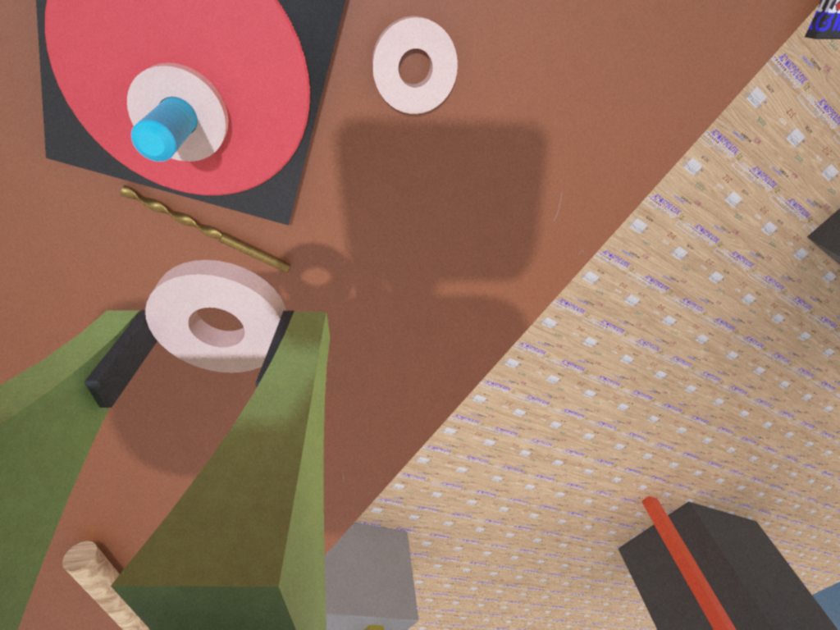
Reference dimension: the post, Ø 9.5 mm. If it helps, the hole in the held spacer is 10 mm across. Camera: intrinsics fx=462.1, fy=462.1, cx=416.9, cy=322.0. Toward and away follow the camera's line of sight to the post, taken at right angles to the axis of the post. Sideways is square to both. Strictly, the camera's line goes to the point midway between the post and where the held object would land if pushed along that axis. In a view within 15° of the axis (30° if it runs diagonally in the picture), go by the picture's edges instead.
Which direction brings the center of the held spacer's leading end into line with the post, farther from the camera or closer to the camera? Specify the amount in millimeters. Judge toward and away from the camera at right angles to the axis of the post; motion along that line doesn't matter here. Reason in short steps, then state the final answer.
Leading end at (223, 311), post at (151, 144)
Gap along the axis ≈ 41.1 mm
Pushed straight on, it lands at (252, 217)
Its miss has a component of 13.0 px farther from the camera
Scale that way ≈ 3.67 px/mm
Offset = 13.0 / 3.67 = 3.5 mm
Answer: 3.5 mm closer

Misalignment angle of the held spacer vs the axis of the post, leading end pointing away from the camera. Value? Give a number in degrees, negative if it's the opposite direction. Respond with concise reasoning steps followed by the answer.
If it were straight, the held spacer would be seen about 38° from end-on
It's seen about 44° from end-on
Its tail end leans 44 - 38 = 6° farther from the camera, so its leading end points closer to the camera
Answer: -6

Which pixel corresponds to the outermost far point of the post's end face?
(146, 153)

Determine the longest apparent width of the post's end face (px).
29

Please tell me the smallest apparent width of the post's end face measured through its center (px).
21

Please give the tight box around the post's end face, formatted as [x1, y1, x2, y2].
[138, 131, 164, 156]

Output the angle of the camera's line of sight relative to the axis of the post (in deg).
26

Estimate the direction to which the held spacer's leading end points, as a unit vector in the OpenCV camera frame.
[-0.04, -0.66, 0.75]
